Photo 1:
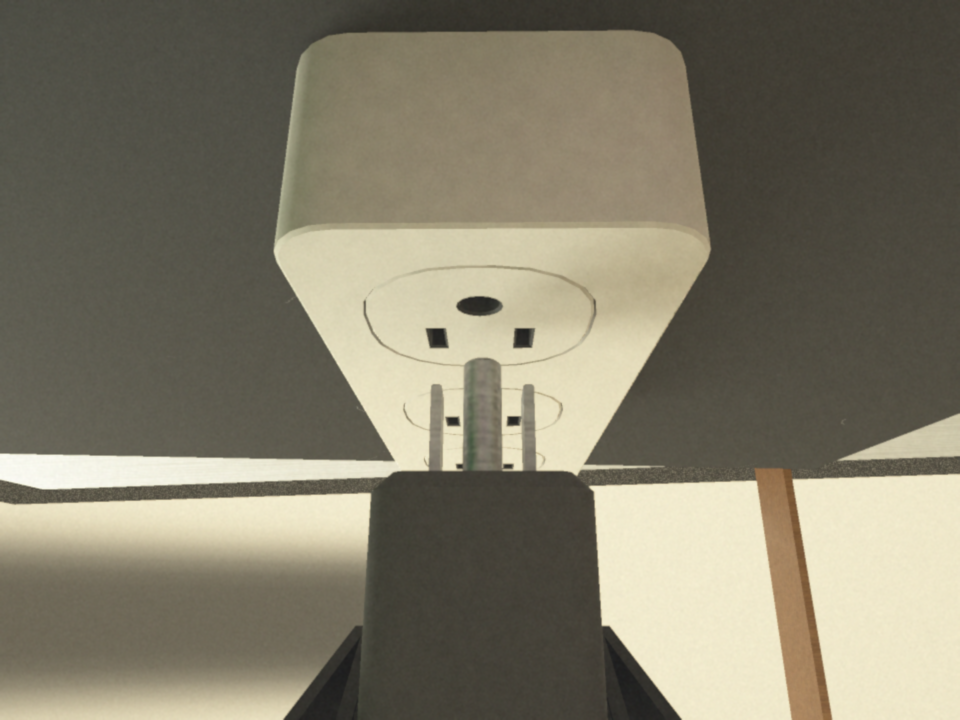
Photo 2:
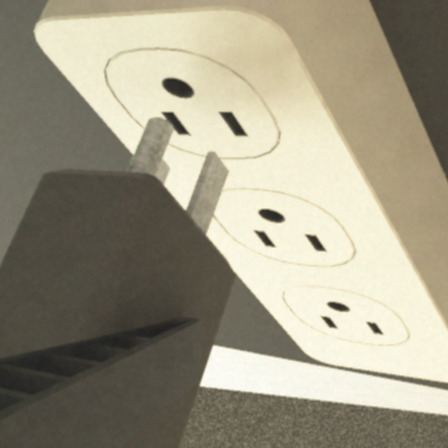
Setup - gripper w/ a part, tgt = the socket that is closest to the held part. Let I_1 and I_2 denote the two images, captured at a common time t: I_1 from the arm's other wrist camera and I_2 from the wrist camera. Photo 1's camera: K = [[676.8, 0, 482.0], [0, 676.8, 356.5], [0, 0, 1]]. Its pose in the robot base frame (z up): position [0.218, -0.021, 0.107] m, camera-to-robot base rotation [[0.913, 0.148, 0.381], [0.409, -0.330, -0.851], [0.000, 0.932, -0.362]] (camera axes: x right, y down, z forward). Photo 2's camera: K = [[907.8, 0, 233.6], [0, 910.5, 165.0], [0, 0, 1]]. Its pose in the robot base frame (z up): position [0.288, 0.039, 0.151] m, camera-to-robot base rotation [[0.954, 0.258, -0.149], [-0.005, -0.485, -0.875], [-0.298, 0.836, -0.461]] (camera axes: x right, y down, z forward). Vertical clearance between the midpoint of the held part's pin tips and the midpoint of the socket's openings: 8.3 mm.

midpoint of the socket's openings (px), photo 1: [480, 324]
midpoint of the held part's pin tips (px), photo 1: [482, 378]
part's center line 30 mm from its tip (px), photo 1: [482, 616]
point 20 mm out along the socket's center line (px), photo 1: [479, 465]
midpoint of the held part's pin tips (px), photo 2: [176, 142]
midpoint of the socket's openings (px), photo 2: [192, 107]
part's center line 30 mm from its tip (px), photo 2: [116, 294]
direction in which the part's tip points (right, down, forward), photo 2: [0.30, -0.84, 0.46]
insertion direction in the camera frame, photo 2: [0.30, -0.84, 0.46]
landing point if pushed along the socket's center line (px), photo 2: [191, 104]
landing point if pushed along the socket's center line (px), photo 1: [482, 321]

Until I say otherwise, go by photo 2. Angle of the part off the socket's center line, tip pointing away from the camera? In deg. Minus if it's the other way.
0

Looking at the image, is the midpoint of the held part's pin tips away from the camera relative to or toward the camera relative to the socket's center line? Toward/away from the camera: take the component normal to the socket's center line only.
toward

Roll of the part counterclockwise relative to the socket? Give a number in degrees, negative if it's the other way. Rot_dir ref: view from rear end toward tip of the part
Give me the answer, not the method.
-1

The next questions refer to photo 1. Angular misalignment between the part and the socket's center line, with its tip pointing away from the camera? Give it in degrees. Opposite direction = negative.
0

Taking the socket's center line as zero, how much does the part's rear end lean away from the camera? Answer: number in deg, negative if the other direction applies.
0
